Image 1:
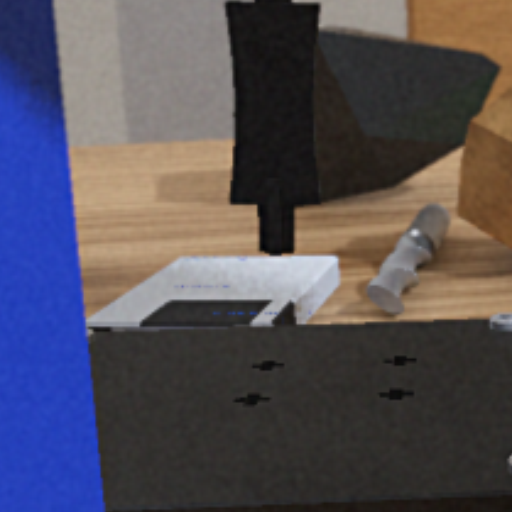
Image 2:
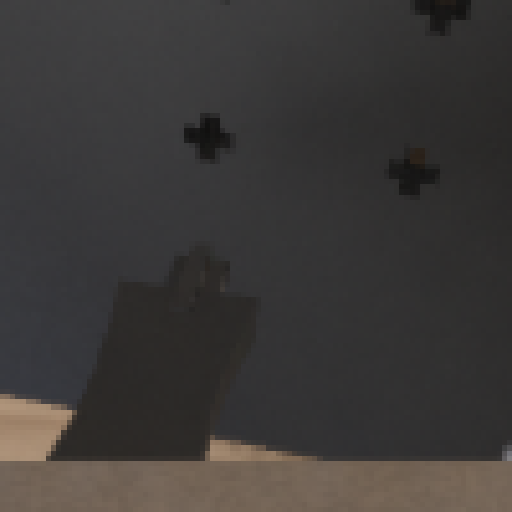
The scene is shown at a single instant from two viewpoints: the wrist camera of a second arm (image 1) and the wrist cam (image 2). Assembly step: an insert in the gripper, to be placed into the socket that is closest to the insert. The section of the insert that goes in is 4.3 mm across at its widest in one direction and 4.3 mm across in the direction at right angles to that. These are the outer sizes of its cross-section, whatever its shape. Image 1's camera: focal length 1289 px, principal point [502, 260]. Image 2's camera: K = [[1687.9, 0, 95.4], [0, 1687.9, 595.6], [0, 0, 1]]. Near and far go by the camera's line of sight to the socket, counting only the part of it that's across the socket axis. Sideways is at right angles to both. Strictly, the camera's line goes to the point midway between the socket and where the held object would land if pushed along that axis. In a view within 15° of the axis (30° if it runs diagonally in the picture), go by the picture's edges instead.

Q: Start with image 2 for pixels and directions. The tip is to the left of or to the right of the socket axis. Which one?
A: right
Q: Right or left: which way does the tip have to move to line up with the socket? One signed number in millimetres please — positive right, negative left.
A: -4
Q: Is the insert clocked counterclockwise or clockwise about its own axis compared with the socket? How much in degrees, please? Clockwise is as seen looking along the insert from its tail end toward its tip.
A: Hard to tell from this view: probably between 21° clockwise and 7° counterclockwise. I'd look again from closer, or from another side.
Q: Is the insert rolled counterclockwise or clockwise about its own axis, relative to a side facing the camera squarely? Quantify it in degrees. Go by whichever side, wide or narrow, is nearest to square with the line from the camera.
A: Hard to tell from this view: somewhere between 3° clockwise and 25° counterclockwise. A closer look or another angle would help.
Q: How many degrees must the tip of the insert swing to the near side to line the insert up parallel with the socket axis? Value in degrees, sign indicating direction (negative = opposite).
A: 0
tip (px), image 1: [277, 251]
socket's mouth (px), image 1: [252, 399]
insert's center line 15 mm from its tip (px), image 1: [275, 128]
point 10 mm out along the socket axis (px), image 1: [246, 322]
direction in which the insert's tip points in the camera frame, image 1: [-0.03, 0.97, 0.24]
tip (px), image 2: [203, 265]
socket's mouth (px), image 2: [208, 138]
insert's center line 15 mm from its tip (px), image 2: [162, 377]
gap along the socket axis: 19 mm
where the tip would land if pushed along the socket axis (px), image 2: [256, 153]
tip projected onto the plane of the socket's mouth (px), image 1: [286, 400]
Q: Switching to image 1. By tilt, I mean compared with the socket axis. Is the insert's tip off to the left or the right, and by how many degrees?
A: The left, 3°
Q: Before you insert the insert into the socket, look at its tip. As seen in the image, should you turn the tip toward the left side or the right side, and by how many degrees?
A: The right side, 3 degrees
